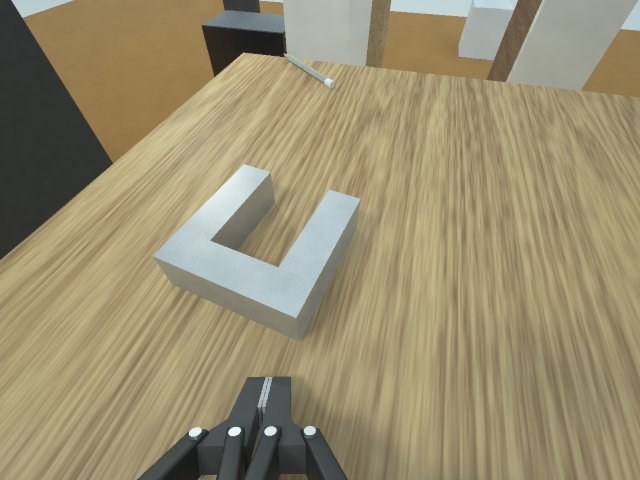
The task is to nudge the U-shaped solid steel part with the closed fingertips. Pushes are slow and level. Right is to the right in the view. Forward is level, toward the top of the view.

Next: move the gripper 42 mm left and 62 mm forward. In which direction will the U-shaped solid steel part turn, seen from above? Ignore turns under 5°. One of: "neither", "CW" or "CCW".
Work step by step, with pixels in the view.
The push goes from (269, 387) to (214, 284).
In the view, it goes mostly up.
The center of mass is at (262, 248). Projected to the push's height, it's at (264, 257).
The push's line passes left of the center of mass.
Pushing up, left of the center of mass, turns it clockwise.
Answer: CW

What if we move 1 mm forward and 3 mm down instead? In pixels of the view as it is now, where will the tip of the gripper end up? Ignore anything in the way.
(270, 387)
